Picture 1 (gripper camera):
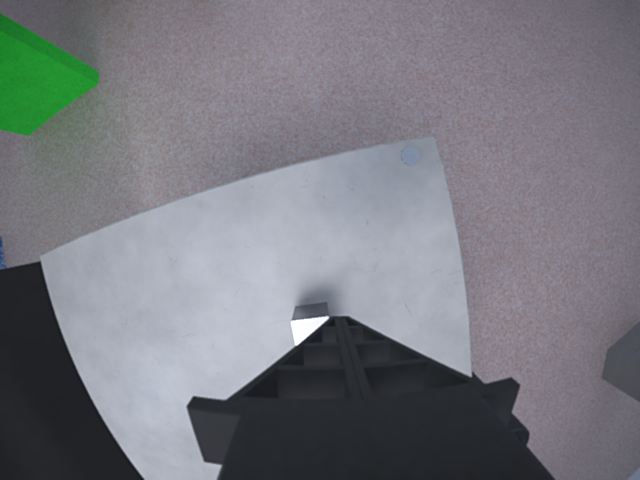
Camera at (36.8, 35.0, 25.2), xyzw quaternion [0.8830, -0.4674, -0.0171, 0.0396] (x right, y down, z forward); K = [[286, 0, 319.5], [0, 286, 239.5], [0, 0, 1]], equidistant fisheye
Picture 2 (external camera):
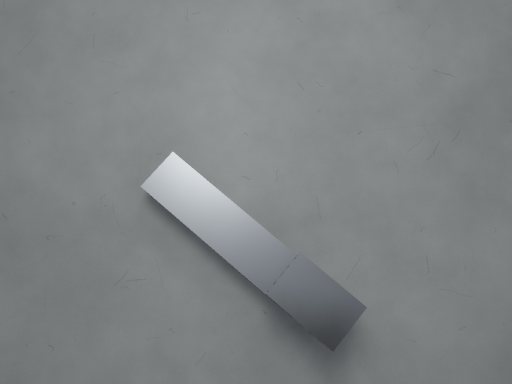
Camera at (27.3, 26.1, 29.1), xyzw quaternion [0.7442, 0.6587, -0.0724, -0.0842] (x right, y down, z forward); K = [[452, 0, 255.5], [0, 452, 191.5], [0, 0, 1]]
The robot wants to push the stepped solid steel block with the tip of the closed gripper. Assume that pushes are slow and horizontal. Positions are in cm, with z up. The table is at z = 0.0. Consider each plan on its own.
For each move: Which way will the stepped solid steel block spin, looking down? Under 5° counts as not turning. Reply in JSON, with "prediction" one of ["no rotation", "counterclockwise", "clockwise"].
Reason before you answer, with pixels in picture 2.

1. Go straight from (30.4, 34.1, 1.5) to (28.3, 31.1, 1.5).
Center of mass: (264, 261)
Path: (396, 330) to (340, 301)
The line of the push goes through the center of mass.
That leaves almost no lever to turn it.
Answer: {"prediction": "no rotation"}

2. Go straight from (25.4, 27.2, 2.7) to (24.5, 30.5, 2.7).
Center of mass: (264, 261)
Path: (270, 258) to (323, 235)
The line of the push goes through the center of mass.
That leaves almost no lever to turn it.
Answer: {"prediction": "no rotation"}

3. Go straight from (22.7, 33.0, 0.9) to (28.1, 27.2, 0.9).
Center of mass: (264, 261)
Path: (353, 207) to (273, 305)
Looking along the push, its line passes 2.1 cm left of the center of mass.
Pushing on the left turns it clockwise.
Answer: {"prediction": "clockwise"}

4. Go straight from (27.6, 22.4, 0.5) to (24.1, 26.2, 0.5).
Center of mass: (264, 261)
Path: (196, 305) to (250, 241)
Looking along the push, its line passes 1.5 cm left of the center of mass.
Pushing on the left turns it clockwise.
Answer: {"prediction": "clockwise"}

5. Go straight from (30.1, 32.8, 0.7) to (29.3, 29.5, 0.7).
Center of mass: (264, 261)
Path: (370, 327) to (313, 320)
Looking along the push, its line passes 3.1 cm left of the center of mass.
Pushing on the left turns it clockwise.
Answer: {"prediction": "clockwise"}
